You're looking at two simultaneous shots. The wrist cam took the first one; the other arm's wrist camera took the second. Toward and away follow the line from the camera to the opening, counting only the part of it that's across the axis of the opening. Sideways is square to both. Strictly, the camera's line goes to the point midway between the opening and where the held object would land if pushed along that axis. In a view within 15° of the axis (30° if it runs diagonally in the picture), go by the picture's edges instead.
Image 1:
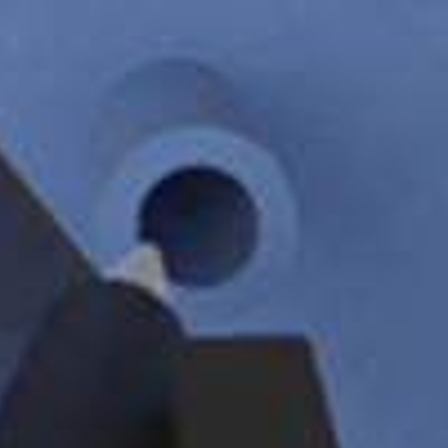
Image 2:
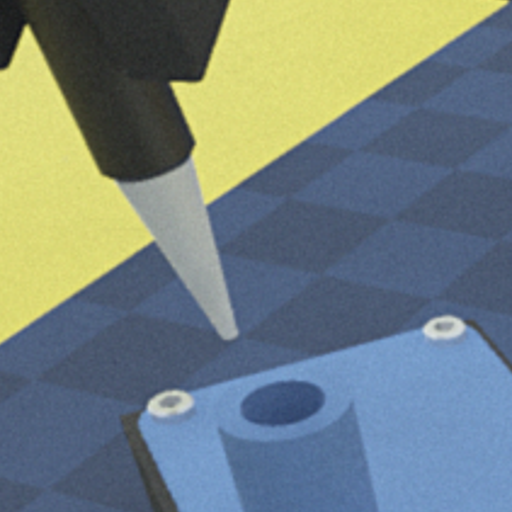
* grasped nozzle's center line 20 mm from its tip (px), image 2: (157, 177)
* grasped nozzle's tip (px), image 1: (147, 255)
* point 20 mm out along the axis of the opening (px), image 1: (220, 307)
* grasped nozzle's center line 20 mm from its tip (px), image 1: (115, 345)
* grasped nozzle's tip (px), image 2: (230, 335)
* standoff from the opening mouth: 9 mm
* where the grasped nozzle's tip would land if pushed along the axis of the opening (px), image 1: (142, 223)
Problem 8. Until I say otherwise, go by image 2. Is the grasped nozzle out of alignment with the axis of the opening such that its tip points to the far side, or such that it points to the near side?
near side
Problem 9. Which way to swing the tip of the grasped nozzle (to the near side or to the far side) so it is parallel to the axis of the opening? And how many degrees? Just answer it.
far side, 5 deg
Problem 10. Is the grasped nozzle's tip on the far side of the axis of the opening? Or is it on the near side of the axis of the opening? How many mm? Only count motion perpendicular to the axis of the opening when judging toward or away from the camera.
far side, 3 mm
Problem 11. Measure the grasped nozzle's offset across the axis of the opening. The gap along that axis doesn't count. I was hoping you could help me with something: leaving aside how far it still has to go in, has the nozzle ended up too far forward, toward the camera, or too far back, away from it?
back
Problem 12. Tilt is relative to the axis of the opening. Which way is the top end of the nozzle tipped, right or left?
It's tipped left.
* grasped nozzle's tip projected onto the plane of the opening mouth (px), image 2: (248, 398)
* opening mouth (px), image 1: (197, 226)
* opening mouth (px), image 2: (282, 402)
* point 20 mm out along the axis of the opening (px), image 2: (243, 253)
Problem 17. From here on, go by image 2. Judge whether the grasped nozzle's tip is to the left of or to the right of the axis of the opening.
left
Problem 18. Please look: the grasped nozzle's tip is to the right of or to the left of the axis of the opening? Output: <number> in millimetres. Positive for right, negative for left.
-4
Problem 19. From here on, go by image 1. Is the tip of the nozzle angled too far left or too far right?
Too far right
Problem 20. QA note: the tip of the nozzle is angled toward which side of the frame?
Right
